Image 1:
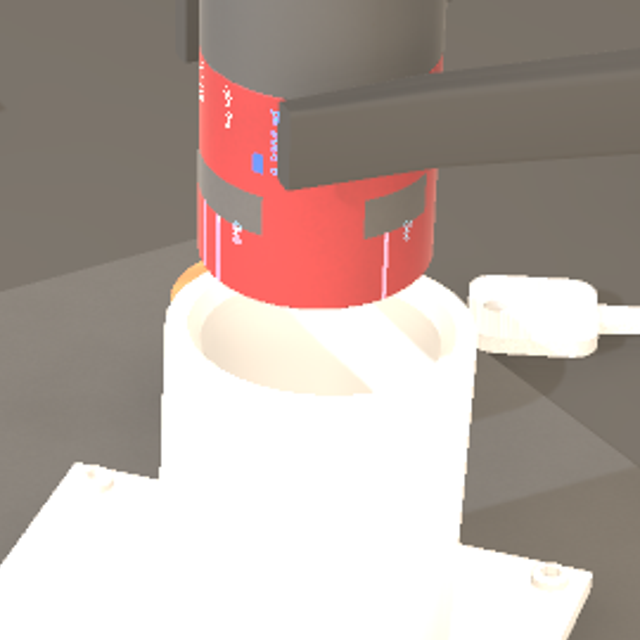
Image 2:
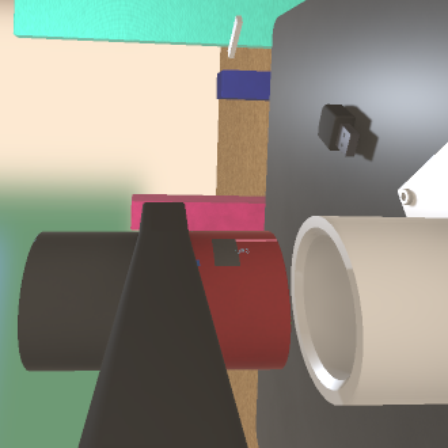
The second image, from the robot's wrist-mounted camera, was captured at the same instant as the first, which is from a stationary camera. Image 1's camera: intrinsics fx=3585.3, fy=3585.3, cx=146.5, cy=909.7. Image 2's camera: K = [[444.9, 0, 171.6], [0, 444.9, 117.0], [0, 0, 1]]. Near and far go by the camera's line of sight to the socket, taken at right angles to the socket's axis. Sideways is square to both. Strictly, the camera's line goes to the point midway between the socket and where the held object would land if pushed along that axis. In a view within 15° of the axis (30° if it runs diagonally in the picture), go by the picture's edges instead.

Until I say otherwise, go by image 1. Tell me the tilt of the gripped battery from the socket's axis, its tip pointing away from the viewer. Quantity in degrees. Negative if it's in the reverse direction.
+3
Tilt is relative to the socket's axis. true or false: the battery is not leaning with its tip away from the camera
false
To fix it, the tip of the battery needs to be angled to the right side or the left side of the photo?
It needs to be angled to the left side.
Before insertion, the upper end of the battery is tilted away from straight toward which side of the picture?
Left
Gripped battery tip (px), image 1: (315,248)
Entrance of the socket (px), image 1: (321,326)
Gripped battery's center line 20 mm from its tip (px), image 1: (319,121)
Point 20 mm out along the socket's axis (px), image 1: (329,199)
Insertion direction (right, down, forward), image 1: [-0.03, 0.78, 0.62]
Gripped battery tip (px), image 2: (273,296)
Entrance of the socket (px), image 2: (320,303)
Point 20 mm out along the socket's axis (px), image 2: (244,303)
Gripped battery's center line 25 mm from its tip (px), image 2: (177,296)
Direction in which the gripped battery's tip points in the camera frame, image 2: [1.00, 0.00, 0.02]
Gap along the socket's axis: 12.1 mm
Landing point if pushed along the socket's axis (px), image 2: (319,296)
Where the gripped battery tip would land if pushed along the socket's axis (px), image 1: (310,324)
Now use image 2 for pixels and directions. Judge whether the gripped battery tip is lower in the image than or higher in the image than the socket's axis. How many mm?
1.6 mm higher
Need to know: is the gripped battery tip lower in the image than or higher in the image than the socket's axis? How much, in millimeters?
1.6 mm higher
